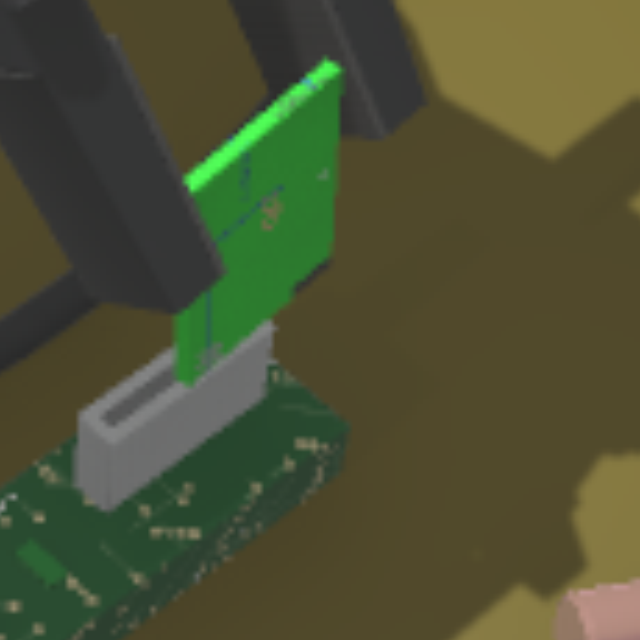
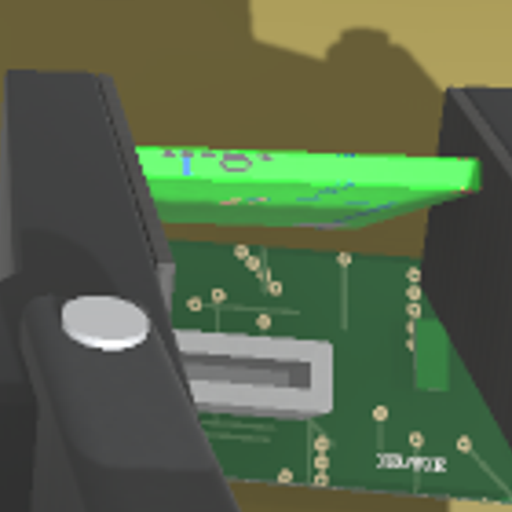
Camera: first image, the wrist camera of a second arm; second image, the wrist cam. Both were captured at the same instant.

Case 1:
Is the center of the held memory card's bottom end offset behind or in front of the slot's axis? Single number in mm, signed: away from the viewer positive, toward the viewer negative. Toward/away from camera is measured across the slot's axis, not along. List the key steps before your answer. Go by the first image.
Leading end at (254, 321), slot at (178, 370)
Gap along the axis ≈ 19.7 mm
Pushed straight in, it lands at (237, 427)
Its miss has a component of 49.0 px toward the viewer
Scale that way ≈ 6.49 px/mm
Offset = 49.0 / 6.49 = 7.6 mm
=> -7.6
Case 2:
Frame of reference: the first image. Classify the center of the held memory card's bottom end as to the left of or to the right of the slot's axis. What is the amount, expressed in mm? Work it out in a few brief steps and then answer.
Leading end at (254, 321), slot at (178, 370)
Gap along the axis ≈ 19.7 mm
Pushed straight in, it lands at (237, 427)
Its miss has a component of 67.0 px to the right
Scale that way ≈ 8.17 px/mm
Offset = 67.0 / 8.17 = 8.2 mm
=> 8.2 mm right
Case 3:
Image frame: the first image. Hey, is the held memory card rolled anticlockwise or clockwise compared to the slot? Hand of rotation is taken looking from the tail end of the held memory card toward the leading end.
Anticlockwise
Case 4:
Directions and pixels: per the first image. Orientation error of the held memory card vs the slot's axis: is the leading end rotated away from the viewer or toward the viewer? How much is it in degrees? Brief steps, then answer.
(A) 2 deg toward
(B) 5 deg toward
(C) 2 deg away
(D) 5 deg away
Leading end at (254, 321)
30 mm back along its center line: (257, 140)
If it were straight, that would be at (283, 135)
The difference has a component of 7.6 px toward the viewer
At about 7.05 px/mm, that's 7.6 / 7.05 = 1.1 mm
Its tail end leans asin(1.1 / 30) = 2° that way, so its leading end points away from the viewer
=> C
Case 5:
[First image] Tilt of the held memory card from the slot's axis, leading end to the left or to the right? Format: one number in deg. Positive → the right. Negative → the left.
+5
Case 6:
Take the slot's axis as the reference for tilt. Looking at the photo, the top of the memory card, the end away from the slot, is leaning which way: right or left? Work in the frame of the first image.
left
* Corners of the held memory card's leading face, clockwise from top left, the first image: (175, 378), (317, 256), (331, 265), (189, 389)
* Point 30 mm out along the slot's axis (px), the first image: (198, 201)
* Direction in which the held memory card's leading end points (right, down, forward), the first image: [0.06, 0.49, 0.87]
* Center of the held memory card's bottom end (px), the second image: (209, 211)
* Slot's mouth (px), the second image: (174, 364)
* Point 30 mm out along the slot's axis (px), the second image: (214, 336)
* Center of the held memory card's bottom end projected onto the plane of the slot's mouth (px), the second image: (183, 241)
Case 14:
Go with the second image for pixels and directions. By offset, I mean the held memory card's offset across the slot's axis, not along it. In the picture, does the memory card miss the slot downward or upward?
It misses upward in the picture.
